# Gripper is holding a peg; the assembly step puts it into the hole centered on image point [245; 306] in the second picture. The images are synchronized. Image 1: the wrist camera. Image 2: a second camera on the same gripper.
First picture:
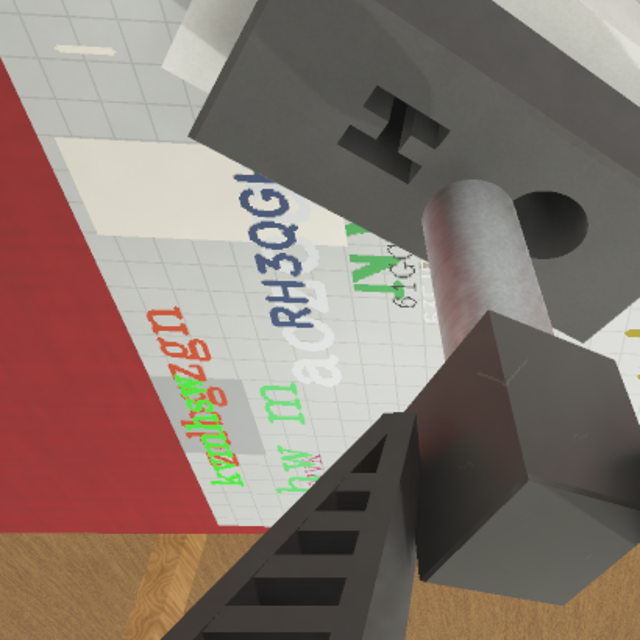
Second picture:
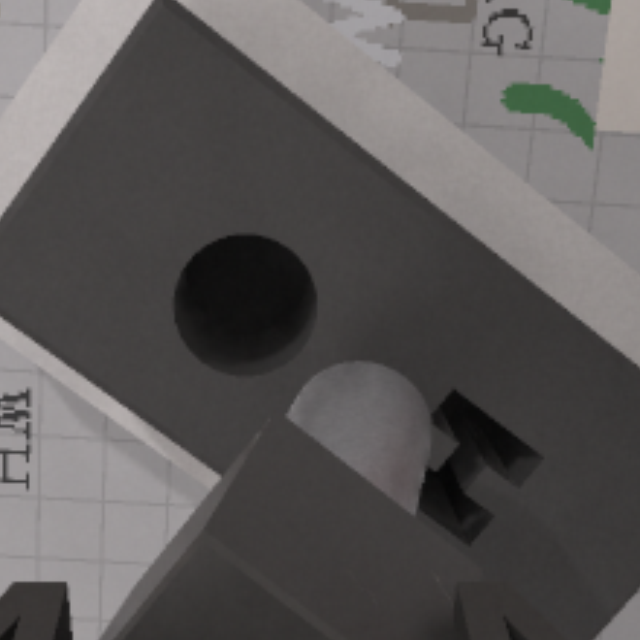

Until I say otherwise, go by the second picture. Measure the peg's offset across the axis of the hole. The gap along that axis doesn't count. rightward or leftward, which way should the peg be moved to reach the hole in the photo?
leftward
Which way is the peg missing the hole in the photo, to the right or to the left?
It's missing it to the right.
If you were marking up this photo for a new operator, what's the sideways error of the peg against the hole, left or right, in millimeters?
Right, 14.1 mm
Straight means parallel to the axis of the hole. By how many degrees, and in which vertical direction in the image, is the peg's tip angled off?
3° up
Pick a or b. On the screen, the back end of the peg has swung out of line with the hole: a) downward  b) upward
a
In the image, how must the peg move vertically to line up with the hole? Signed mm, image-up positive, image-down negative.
+12.4 mm
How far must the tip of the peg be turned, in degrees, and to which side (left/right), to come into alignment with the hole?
11 degrees, left
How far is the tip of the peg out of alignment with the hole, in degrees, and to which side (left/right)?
11 degrees, right
